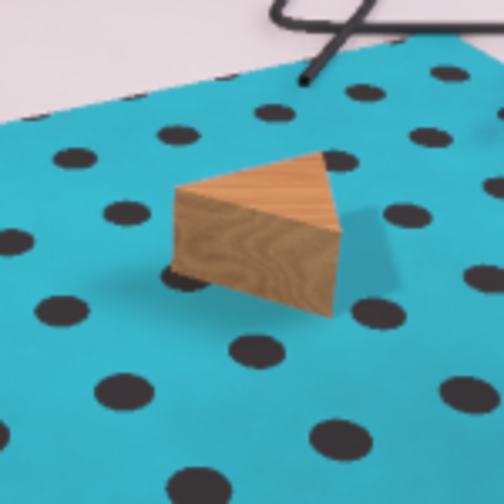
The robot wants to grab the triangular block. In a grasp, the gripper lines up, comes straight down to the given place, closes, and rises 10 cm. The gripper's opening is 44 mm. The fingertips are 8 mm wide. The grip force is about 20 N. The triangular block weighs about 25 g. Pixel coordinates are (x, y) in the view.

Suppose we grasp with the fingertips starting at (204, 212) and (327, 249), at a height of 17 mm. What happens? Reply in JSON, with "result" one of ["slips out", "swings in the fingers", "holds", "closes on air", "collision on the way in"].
{"result": "collision on the way in"}
